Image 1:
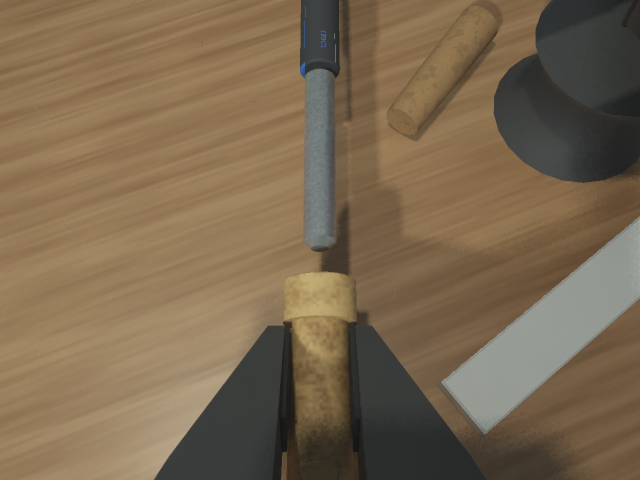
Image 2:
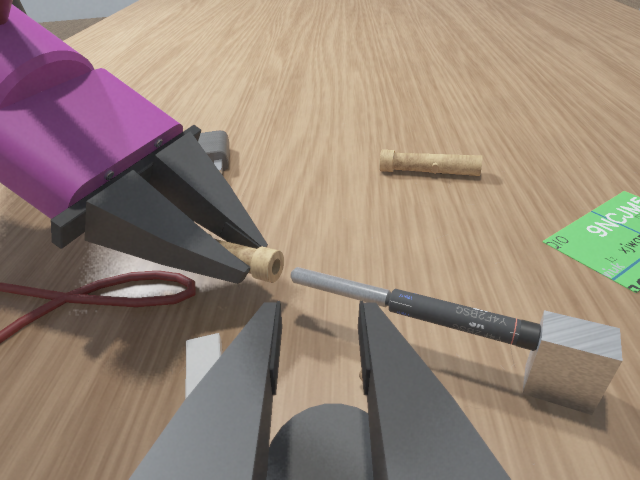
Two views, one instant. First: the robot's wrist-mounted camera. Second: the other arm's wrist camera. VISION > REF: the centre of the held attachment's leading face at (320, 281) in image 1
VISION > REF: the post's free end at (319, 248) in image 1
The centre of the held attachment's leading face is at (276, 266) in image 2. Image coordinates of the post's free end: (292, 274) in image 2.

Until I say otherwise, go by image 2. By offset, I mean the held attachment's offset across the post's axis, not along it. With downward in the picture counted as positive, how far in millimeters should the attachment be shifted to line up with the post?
+1.5 mm

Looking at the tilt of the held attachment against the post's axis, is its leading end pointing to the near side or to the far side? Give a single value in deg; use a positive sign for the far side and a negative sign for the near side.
-1

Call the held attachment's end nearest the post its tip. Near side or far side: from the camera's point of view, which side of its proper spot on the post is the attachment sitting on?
Near side

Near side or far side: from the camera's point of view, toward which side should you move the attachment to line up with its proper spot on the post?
Far side
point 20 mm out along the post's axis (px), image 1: (319, 331)
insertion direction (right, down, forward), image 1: [0.00, -0.93, 0.36]
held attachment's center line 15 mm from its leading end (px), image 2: (250, 260)
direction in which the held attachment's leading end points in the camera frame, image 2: [0.90, 0.18, -0.39]
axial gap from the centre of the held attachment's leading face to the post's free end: 8.9 mm
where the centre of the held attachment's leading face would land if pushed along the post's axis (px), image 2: (291, 270)
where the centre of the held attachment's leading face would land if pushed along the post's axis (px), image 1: (320, 245)
